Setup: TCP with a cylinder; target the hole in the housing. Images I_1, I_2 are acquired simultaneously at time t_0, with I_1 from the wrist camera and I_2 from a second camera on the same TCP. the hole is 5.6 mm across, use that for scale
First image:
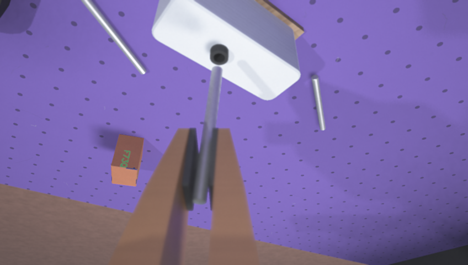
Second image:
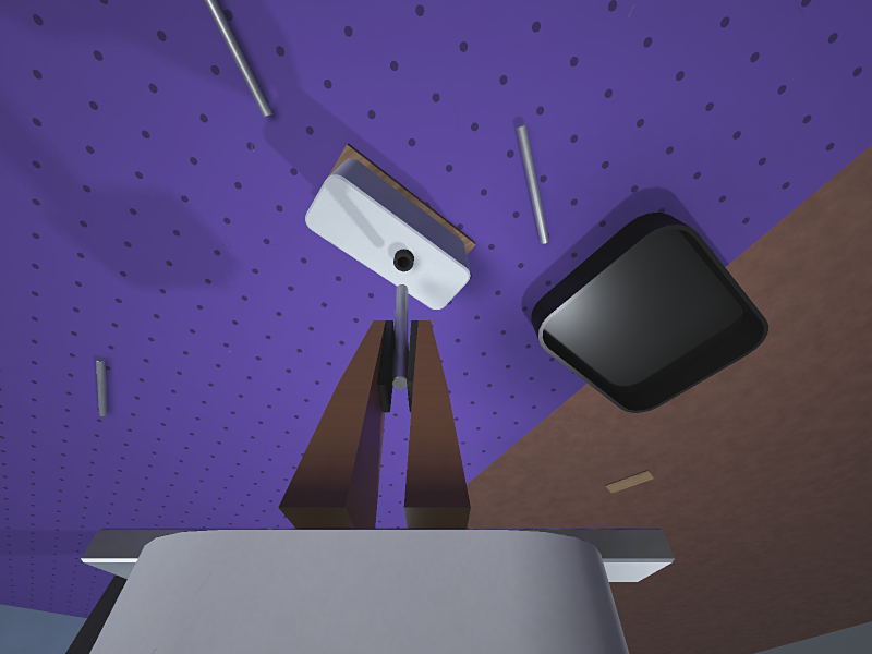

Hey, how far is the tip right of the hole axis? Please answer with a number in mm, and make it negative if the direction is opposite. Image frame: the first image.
-0.5

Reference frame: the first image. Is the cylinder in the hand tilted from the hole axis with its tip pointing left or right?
Right

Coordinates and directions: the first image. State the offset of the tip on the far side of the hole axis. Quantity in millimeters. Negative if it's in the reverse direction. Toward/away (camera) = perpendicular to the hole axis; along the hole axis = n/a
-5.9

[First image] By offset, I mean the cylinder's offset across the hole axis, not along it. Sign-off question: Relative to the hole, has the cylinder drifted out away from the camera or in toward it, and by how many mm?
In toward the camera, 5.9 mm

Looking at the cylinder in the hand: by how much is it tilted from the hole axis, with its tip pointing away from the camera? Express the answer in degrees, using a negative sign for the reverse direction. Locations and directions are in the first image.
-3.2

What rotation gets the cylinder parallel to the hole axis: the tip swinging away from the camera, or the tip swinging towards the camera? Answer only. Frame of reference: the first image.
Away
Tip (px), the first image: [217, 69]
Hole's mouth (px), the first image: [219, 58]
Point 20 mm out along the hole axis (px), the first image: [217, 88]
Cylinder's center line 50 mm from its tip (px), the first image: [203, 170]
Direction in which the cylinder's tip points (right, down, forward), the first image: [0.07, -0.84, 0.54]
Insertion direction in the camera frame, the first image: [0.01, -0.81, 0.59]
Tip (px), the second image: [402, 289]
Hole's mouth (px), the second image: [403, 262]
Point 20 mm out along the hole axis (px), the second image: [400, 283]
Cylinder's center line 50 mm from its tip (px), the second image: [400, 358]
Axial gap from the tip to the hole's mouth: 14.3 mm
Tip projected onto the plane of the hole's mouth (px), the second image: [404, 274]
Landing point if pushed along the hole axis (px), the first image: [218, 48]

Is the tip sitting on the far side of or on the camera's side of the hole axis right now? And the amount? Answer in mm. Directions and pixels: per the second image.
Far side, 5.8 mm

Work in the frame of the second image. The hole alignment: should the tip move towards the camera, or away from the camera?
Towards
